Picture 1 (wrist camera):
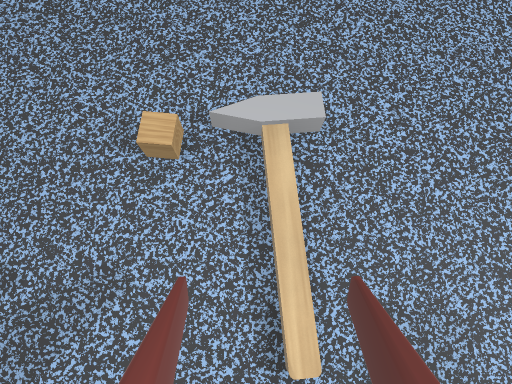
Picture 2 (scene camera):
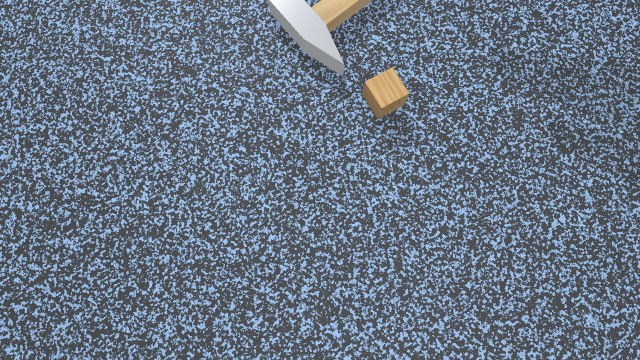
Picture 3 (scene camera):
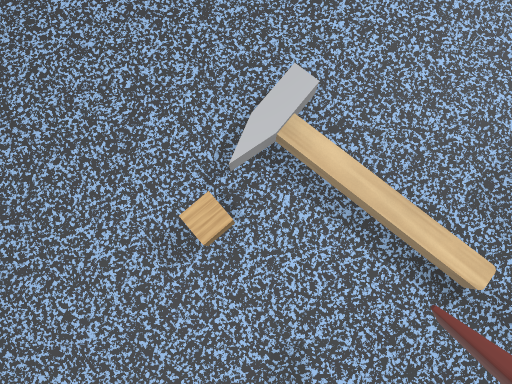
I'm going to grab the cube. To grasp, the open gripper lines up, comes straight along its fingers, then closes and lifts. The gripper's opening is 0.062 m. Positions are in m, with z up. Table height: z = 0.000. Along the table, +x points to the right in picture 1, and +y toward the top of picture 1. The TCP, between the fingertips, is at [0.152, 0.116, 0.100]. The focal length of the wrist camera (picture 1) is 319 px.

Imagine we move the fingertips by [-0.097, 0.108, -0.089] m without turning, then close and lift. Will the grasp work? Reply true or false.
false
